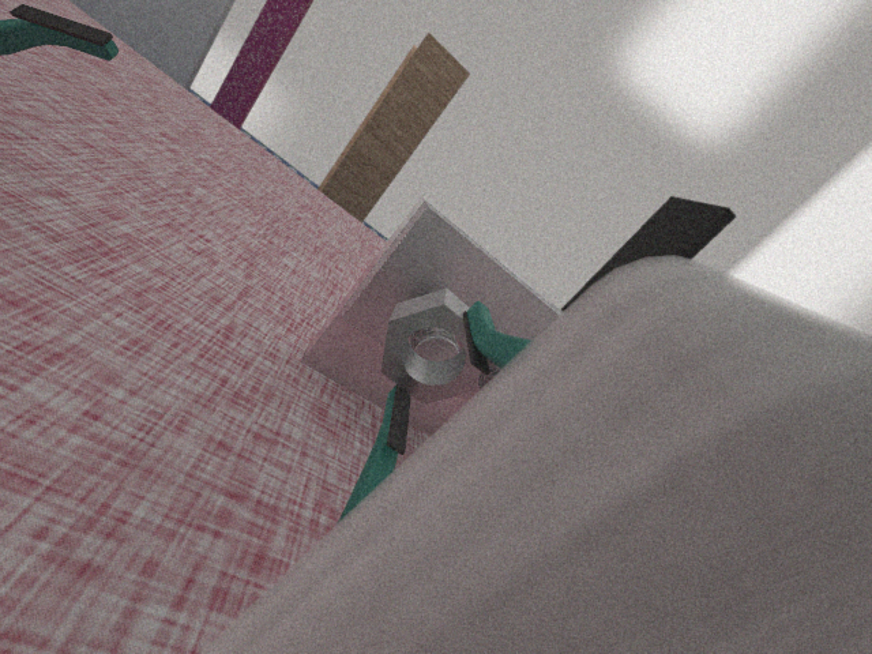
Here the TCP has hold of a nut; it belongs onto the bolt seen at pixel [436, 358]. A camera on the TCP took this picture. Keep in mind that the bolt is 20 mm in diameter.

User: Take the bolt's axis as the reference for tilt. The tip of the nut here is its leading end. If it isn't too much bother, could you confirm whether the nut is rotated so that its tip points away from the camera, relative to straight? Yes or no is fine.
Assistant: Yes

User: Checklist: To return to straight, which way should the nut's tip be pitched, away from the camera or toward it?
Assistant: The tip should be pitched 5° toward the camera.

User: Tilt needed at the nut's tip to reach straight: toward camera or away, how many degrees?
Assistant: Toward, 5°

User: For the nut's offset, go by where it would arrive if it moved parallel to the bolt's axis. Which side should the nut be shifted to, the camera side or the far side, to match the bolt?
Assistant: The far side, 15.5 mm.

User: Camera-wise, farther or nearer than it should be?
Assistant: Nearer

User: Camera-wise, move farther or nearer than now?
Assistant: Farther

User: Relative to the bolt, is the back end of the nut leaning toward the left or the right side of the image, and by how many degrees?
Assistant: Toward the left side, 9 degrees

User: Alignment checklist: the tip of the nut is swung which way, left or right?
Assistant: right

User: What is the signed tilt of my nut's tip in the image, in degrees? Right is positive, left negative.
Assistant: 9°
